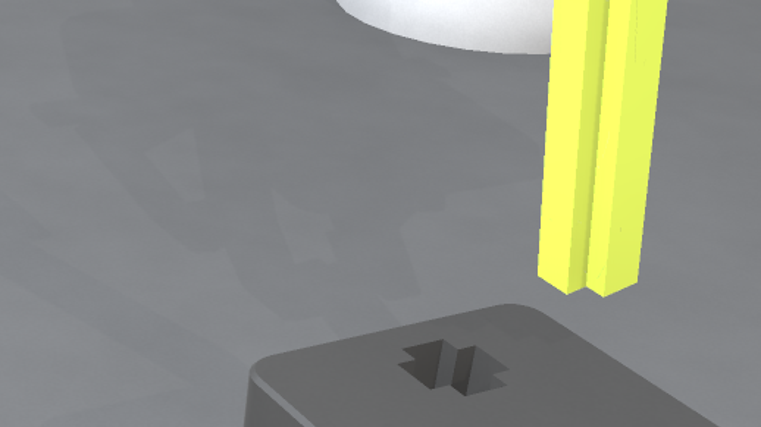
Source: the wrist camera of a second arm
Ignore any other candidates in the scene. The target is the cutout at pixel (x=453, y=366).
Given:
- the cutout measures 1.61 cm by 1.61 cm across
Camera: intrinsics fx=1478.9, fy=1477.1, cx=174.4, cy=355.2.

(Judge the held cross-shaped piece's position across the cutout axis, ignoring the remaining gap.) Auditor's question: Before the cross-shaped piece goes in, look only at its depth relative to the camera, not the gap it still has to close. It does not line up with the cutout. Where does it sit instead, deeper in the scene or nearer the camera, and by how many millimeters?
Deeper in the scene, 5.9 mm

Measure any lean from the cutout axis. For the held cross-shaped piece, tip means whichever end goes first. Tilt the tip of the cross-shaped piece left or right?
Left

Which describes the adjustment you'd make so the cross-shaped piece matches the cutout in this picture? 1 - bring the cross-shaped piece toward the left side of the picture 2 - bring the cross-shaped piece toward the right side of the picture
1

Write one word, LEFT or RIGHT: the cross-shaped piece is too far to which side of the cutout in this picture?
RIGHT

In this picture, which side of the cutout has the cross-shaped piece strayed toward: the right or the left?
It has strayed toward the right.

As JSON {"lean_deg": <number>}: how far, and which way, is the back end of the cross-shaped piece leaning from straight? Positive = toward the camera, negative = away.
{"lean_deg": 9}

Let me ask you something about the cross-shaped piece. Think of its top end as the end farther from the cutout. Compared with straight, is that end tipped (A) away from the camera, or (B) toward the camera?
B

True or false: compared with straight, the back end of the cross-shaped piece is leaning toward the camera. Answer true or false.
true
